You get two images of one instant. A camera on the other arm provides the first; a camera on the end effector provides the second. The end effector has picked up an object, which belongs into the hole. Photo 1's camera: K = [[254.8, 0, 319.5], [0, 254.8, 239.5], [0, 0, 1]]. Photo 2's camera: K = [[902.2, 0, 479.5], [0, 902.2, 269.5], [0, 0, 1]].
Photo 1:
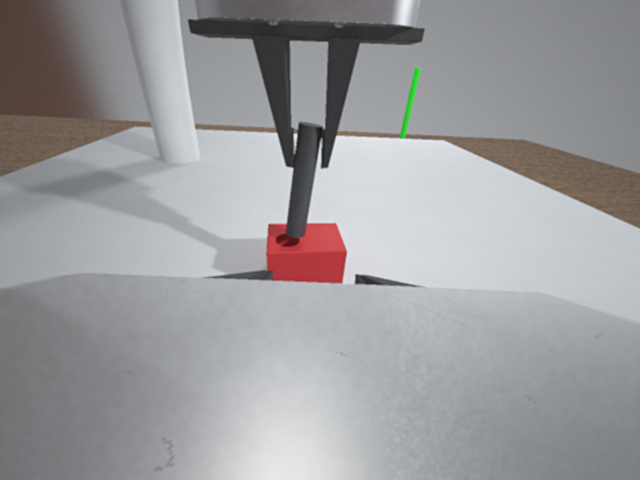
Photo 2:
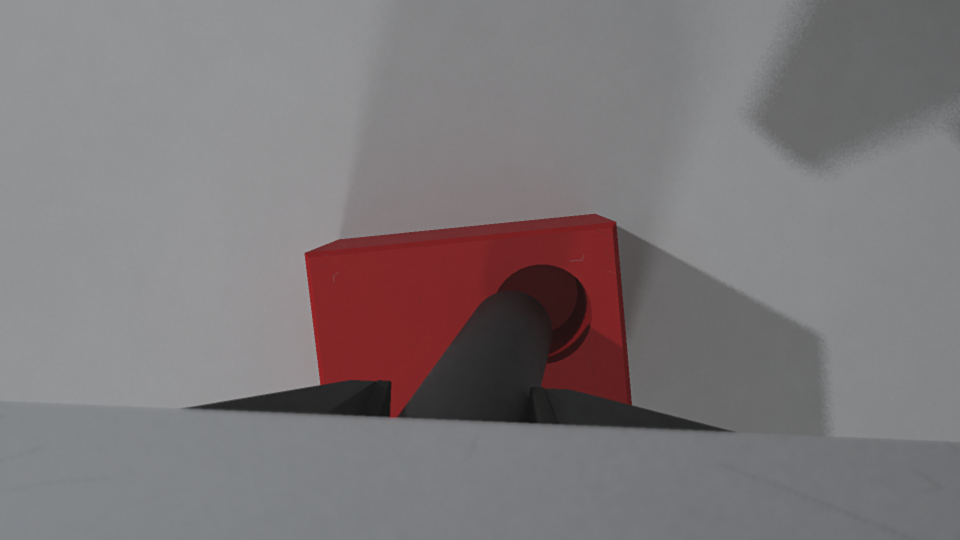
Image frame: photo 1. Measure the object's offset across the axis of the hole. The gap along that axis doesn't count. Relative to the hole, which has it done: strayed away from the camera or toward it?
away

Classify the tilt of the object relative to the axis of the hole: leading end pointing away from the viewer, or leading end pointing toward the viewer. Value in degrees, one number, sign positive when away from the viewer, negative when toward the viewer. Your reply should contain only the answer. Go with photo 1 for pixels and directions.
-2

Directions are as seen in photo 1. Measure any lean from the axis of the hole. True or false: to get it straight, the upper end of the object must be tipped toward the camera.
True

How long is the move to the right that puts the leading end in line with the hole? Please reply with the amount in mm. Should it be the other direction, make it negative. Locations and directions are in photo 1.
-6.7

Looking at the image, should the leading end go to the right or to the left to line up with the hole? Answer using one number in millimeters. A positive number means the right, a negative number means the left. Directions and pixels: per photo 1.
-6.7

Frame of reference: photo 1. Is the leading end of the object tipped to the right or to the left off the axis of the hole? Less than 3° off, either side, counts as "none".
Left

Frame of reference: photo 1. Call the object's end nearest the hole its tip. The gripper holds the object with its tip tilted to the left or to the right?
The tip is tilted to the left.
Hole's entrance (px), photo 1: (287, 239)
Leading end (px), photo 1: (295, 232)
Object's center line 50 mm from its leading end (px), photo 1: (303, 175)
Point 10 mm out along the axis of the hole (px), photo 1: (287, 229)
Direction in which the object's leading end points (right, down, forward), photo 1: [-0.17, 0.85, 0.50]
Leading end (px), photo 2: (511, 331)
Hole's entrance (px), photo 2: (541, 314)
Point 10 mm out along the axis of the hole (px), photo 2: (544, 322)
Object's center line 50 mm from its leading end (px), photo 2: (478, 401)
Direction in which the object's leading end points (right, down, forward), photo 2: [0.13, -0.14, 0.98]
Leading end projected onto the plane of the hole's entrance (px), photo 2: (510, 326)
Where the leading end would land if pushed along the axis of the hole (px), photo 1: (295, 238)

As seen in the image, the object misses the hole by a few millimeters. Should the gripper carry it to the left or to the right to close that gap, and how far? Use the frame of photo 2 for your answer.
To the right, 6.5 mm

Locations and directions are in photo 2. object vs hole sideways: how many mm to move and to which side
6.5 mm, right
